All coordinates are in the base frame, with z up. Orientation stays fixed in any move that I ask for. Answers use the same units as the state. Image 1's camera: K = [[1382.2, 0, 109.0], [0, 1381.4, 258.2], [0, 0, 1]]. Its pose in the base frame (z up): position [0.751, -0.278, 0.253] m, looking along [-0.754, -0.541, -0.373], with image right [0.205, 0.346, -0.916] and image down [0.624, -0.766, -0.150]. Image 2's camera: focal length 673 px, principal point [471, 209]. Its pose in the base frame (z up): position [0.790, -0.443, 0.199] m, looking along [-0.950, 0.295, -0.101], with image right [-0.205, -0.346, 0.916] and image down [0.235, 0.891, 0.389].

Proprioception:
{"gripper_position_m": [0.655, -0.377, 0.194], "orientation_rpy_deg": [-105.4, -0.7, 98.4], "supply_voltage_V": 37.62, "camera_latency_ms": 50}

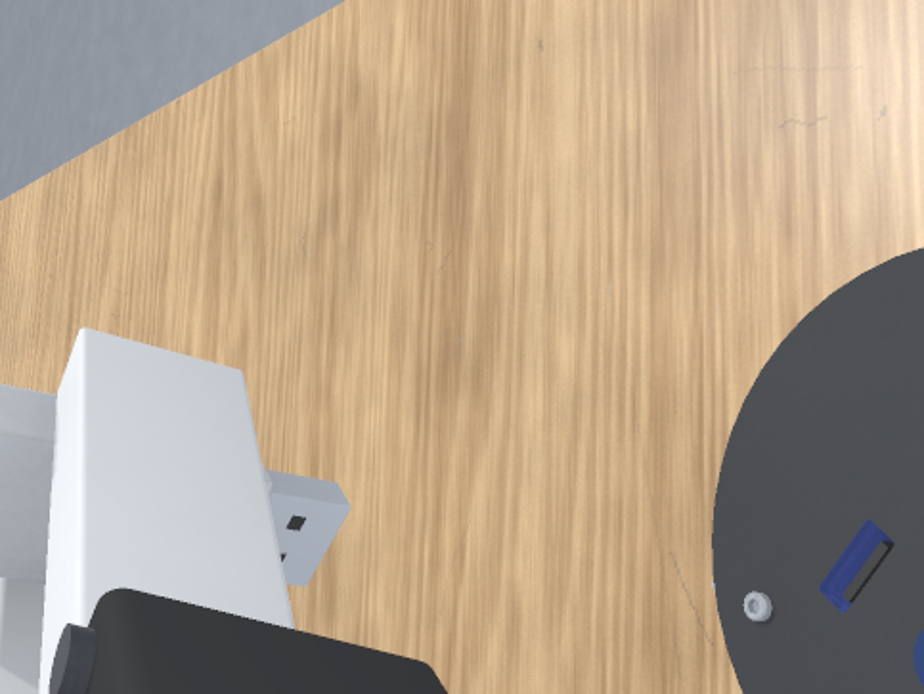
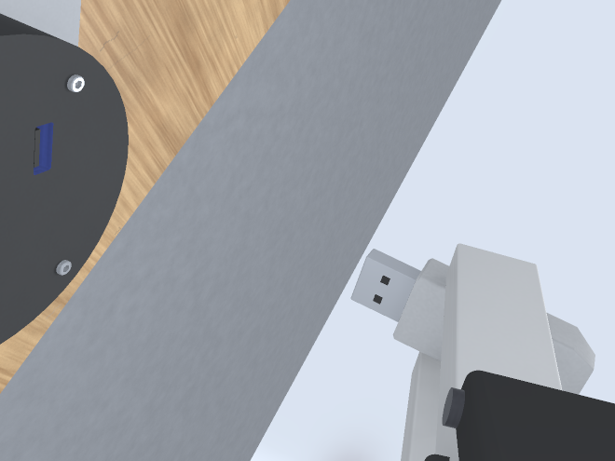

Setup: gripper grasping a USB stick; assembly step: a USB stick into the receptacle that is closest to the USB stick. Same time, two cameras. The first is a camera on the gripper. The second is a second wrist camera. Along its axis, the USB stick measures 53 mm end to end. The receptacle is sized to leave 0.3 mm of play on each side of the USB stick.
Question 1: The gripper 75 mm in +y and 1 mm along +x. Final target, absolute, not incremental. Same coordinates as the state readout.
[0.656, -0.302, 0.194]
